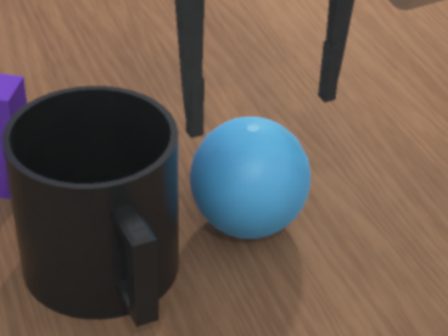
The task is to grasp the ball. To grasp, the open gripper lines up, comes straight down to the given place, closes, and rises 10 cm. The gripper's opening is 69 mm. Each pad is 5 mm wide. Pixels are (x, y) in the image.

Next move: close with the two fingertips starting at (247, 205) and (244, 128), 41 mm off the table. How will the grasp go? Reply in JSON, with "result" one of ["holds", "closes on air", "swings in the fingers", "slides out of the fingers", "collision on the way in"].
{"result": "holds"}
